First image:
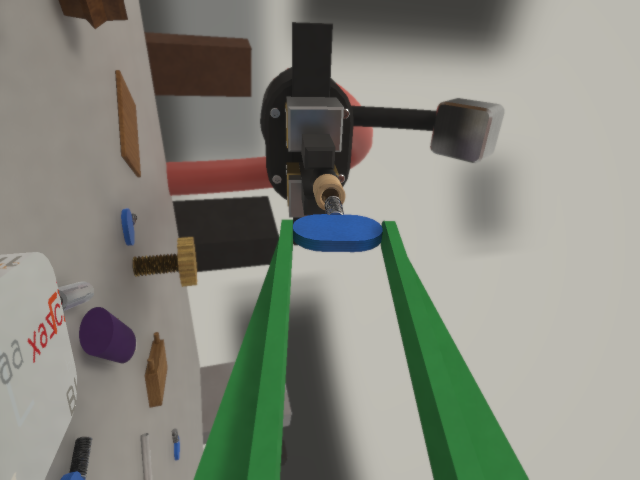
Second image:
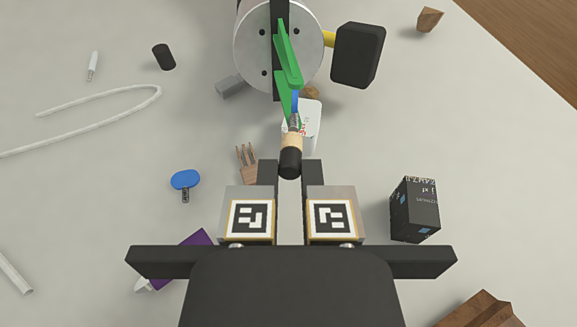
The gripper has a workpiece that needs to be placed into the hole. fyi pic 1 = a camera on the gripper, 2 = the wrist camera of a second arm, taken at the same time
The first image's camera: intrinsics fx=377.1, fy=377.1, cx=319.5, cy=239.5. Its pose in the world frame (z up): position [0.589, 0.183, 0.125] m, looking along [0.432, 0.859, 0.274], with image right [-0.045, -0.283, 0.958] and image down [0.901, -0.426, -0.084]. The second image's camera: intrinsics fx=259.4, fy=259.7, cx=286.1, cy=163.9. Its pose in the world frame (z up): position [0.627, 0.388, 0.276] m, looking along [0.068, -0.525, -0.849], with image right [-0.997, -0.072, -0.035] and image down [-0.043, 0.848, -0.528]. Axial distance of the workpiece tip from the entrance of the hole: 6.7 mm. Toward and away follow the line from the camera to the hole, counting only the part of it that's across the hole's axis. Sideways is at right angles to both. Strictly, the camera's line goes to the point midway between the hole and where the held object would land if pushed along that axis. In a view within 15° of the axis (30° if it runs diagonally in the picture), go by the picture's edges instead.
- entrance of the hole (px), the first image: [330, 197]
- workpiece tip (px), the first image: [333, 203]
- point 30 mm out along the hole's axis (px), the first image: [344, 231]
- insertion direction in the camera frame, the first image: [-0.10, -0.43, 0.89]
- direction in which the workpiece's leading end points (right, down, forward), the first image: [-0.02, -0.45, 0.89]
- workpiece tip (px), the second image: [293, 130]
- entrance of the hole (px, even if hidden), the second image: [292, 138]
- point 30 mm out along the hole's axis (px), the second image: [295, 105]
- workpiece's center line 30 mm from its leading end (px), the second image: [295, 102]
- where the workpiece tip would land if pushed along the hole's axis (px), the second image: [292, 138]
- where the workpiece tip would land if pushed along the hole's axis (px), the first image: [330, 197]
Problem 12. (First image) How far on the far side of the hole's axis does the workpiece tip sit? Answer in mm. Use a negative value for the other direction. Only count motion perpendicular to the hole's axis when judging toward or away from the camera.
0.0
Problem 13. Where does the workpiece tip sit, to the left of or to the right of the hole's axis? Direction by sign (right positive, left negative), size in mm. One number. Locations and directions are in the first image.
0.0
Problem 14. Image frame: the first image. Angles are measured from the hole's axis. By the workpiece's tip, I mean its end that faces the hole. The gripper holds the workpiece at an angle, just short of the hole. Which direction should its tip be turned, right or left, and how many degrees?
Left, 4.7 degrees
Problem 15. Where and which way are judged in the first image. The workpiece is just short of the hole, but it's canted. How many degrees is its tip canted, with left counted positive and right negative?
-4.7°
